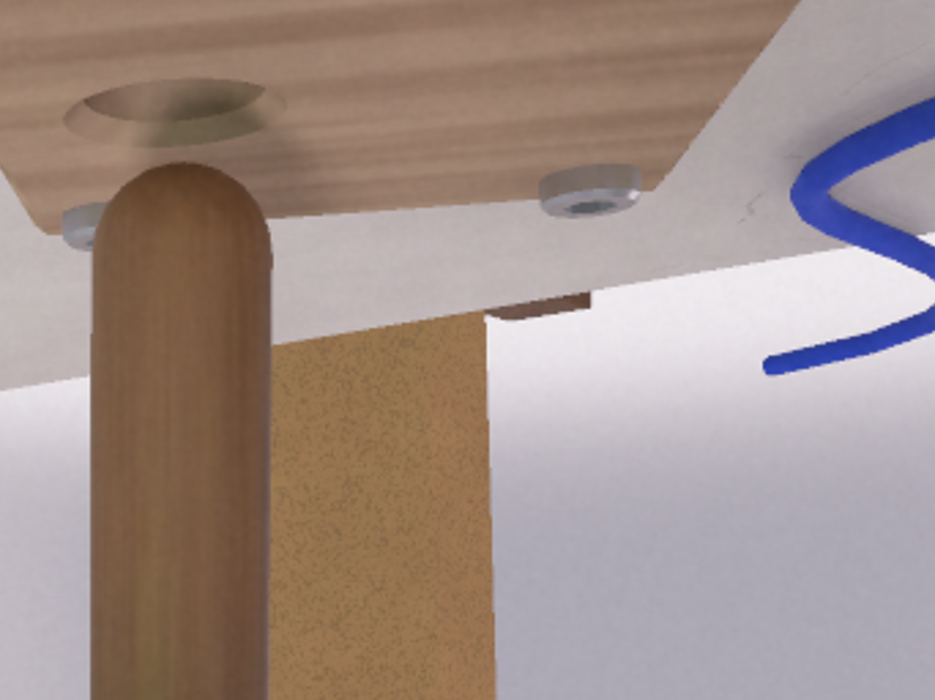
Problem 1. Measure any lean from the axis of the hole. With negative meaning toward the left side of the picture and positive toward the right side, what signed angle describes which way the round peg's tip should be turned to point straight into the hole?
-2°

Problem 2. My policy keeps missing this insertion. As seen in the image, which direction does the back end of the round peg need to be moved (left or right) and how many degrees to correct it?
Right, 2 degrees

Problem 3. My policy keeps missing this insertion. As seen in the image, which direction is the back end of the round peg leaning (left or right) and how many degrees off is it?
Left, 2 degrees

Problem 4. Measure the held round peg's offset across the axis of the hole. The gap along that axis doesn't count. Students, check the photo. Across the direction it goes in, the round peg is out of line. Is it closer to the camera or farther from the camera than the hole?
Closer

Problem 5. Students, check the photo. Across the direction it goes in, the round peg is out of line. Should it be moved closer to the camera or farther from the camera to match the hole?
Farther

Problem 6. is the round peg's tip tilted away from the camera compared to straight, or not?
no

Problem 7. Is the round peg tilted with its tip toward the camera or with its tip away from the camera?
It's tilted 2° with its tip toward the camera.

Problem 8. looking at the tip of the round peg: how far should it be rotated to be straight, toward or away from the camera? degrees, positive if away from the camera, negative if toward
+2°
